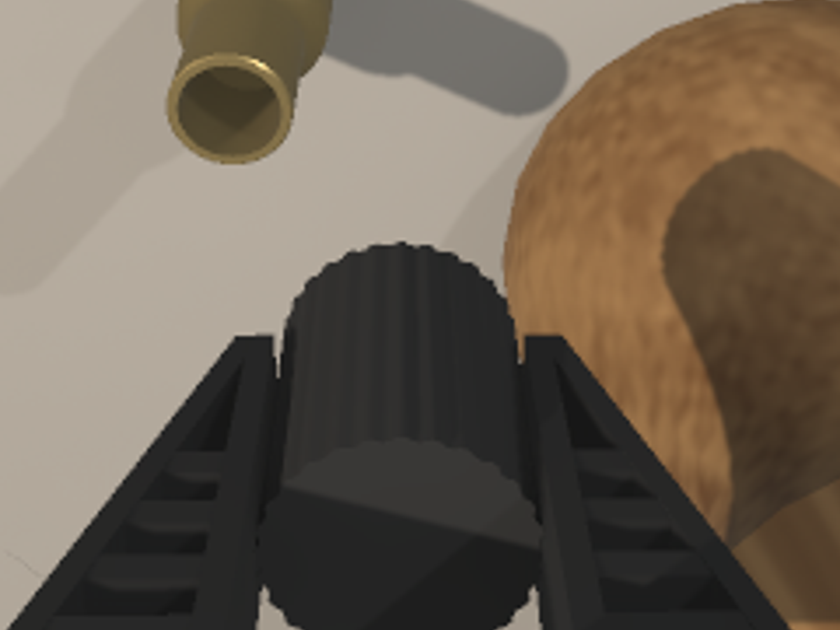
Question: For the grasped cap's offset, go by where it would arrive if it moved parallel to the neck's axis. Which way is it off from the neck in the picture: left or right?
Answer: Right

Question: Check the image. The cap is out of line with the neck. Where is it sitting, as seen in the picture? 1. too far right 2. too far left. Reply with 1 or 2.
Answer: 1

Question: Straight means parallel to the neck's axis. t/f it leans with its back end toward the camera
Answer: true

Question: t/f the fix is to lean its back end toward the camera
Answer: false

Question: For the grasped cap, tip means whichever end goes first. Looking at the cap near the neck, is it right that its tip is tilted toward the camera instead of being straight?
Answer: No
